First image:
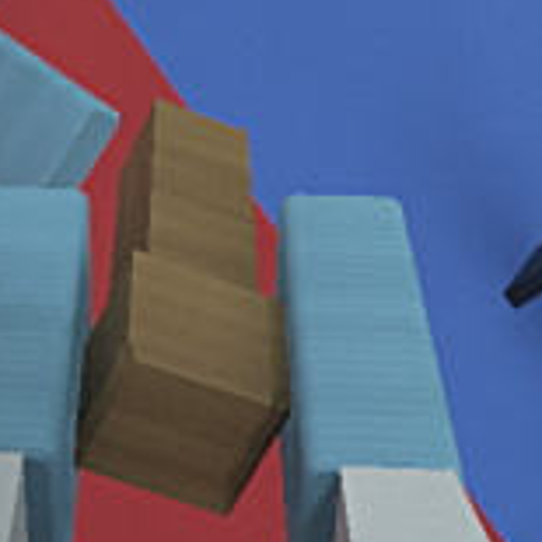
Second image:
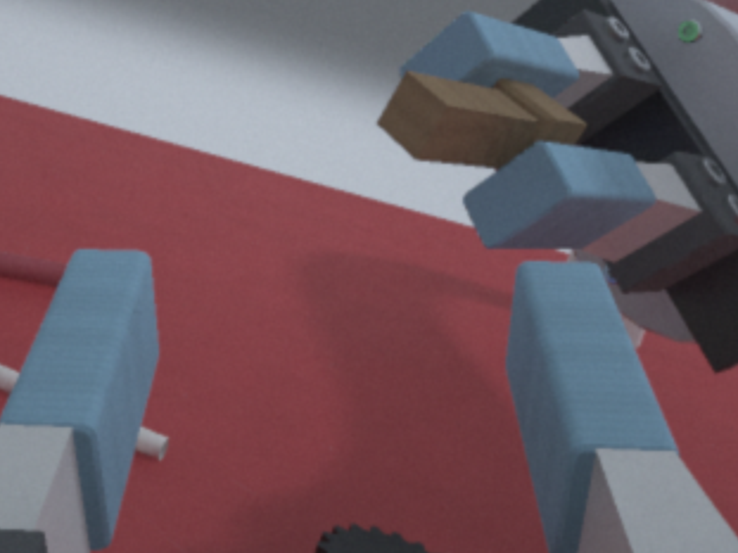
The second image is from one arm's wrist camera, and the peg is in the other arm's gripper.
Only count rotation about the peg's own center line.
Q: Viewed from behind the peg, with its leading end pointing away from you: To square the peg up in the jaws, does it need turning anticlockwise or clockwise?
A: anticlockwise
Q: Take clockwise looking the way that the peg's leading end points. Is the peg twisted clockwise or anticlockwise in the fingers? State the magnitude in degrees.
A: clockwise, 22°
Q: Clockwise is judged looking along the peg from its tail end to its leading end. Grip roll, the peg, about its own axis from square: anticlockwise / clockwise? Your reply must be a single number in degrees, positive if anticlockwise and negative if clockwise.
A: -22
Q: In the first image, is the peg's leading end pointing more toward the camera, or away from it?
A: away
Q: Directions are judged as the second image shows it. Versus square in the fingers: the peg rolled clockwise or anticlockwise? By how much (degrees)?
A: anticlockwise, 22°
